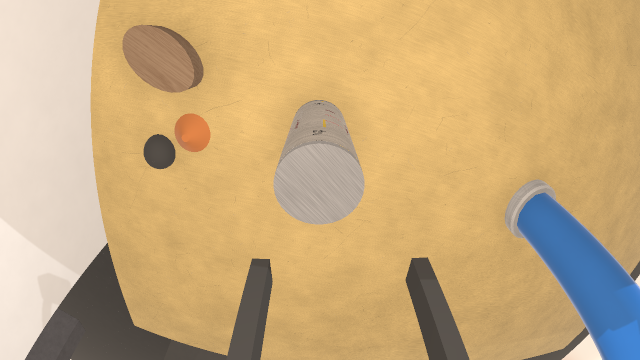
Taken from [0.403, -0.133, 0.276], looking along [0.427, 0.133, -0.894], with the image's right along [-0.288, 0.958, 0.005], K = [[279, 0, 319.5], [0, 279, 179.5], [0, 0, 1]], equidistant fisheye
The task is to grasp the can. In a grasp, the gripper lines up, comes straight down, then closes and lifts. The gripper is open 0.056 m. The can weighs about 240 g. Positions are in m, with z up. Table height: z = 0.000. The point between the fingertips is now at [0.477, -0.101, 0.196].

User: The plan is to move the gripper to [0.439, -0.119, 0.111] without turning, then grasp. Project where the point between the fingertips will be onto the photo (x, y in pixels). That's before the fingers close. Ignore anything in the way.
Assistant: [322, 115]

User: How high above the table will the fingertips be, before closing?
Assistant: 0.111 m

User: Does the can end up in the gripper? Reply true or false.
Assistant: false

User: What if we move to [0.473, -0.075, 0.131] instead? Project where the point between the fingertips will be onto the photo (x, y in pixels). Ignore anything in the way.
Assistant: [377, 197]

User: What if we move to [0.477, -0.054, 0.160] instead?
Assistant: [416, 237]

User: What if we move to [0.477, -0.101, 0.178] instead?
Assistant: [338, 241]

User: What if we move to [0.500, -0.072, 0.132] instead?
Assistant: [365, 232]

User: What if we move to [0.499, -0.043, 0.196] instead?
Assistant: [432, 315]

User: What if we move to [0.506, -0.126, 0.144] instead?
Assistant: [280, 232]

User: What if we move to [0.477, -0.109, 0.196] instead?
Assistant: [322, 267]
